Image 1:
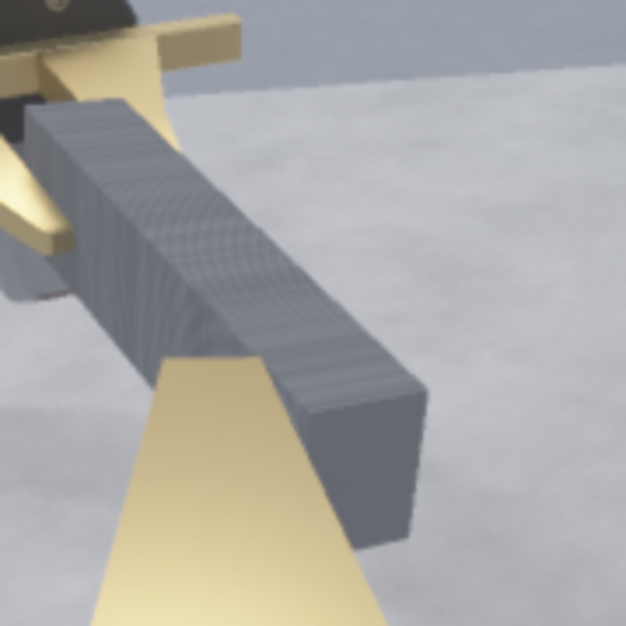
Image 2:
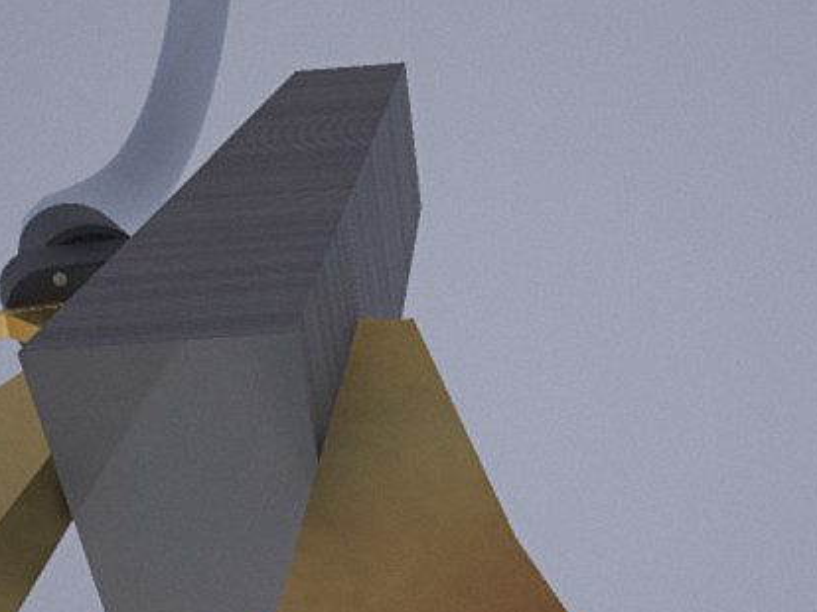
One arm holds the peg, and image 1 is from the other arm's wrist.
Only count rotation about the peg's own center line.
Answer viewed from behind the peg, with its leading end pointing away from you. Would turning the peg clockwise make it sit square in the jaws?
Yes
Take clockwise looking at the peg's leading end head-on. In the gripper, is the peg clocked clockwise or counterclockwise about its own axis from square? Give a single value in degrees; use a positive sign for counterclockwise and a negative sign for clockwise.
-4
